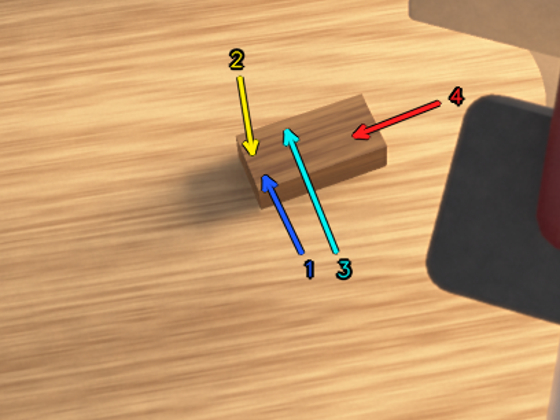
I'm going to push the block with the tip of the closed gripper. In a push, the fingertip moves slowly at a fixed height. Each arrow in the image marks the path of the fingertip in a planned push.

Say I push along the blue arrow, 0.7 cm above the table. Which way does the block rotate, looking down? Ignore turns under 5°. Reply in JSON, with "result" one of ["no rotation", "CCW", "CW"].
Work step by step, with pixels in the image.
The push goes from (301, 252) to (265, 177).
In the image, it goes mostly up.
The center of mass is at (311, 151).
The push's line passes left of the center of mass.
Pushing up, left of the center of mass, turns it clockwise.
Answer: {"result": "CW"}
